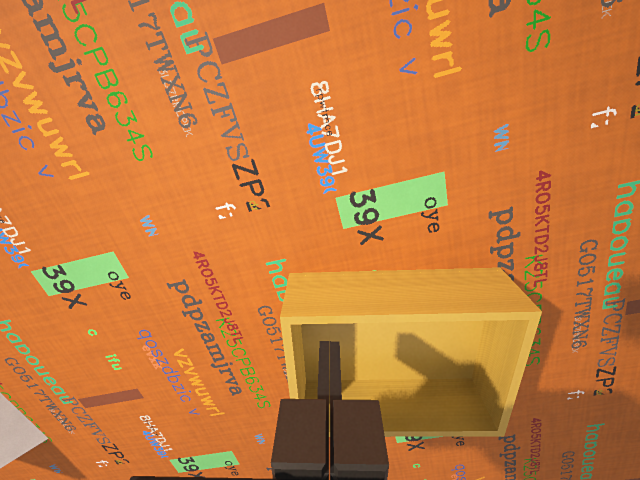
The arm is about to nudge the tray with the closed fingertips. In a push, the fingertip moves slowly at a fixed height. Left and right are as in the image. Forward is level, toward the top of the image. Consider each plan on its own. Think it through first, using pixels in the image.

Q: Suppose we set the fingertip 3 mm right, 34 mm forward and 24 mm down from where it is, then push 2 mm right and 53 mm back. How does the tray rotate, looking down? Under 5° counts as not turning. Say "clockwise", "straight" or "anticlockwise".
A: Center of mass: (393, 347)
Path: (338, 253) to (340, 348)
Looking along the push, its line passes 28 mm right of the center of mass.
Pushing on the right turns it counterclockwise.
Answer: anticlockwise

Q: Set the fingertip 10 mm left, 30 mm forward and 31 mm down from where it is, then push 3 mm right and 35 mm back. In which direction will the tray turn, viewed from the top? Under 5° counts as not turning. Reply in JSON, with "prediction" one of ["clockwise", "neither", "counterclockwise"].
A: Center of mass: (393, 347)
Path: (308, 254) to (315, 316)
Looking along the push, its line passes 39 mm right of the center of mass.
Pushing on the right turns it counterclockwise.
Answer: {"prediction": "counterclockwise"}
